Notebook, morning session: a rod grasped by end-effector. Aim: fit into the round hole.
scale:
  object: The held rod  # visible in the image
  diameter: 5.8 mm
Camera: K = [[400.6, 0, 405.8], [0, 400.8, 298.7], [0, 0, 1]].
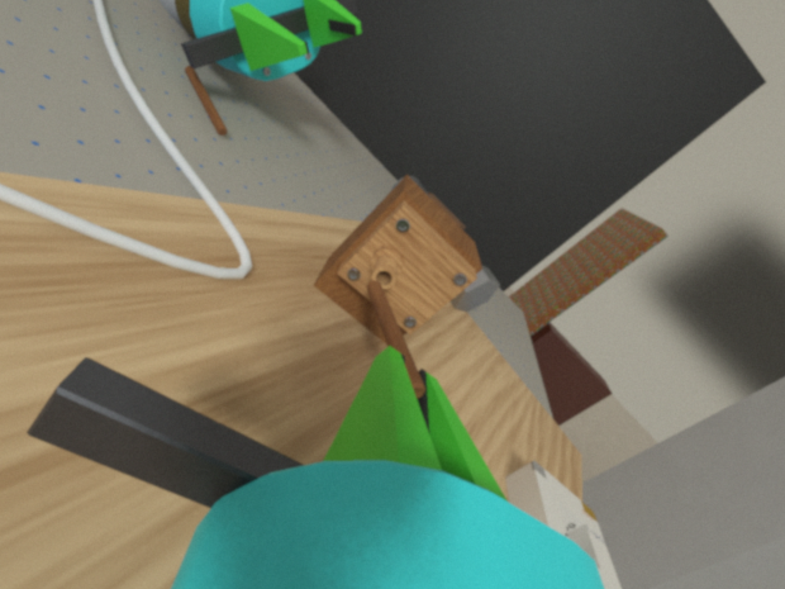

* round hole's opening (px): (383, 278)
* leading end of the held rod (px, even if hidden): (373, 286)
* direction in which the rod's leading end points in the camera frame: [-0.25, -0.50, 0.83]
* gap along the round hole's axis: 3.3 mm
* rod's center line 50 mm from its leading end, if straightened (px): (353, 365)
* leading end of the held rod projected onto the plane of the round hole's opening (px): (374, 282)
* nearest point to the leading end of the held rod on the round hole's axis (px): (383, 281)
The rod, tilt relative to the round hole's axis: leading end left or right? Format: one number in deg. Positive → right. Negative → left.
-17
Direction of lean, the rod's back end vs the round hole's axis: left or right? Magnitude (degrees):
right, 17°
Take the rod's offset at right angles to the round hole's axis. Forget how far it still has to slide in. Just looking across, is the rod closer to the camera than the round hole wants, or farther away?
farther away
